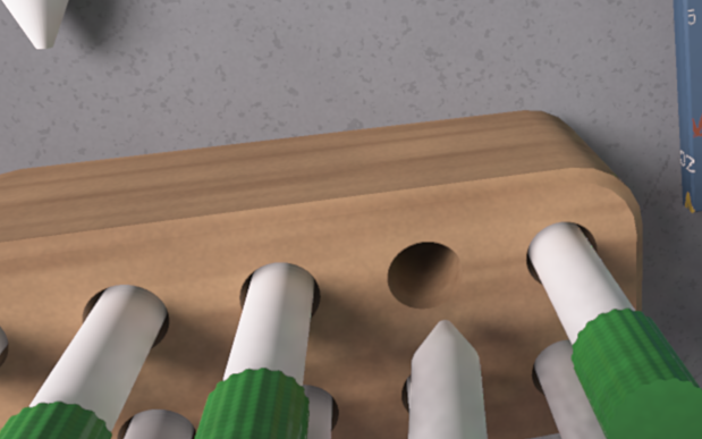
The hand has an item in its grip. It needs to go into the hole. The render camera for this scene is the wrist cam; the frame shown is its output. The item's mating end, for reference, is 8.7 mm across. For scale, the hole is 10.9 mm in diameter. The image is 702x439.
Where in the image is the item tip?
(444, 326)
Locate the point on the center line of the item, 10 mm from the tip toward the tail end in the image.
(446, 377)
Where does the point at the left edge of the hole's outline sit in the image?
(387, 284)
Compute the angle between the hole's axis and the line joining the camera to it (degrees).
32 degrees
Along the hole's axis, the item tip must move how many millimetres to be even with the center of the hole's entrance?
4.5 mm
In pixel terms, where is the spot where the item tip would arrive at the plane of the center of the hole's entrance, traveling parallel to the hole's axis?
(440, 307)
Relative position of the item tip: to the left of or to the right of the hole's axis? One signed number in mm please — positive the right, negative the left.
1.3
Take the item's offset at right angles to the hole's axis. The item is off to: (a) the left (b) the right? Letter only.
b
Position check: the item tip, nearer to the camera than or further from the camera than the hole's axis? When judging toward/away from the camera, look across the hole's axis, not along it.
Further
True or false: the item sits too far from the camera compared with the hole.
True
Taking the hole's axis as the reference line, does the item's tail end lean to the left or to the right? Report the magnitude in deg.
Left, 6 degrees
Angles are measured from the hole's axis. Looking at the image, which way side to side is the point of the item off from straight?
Right
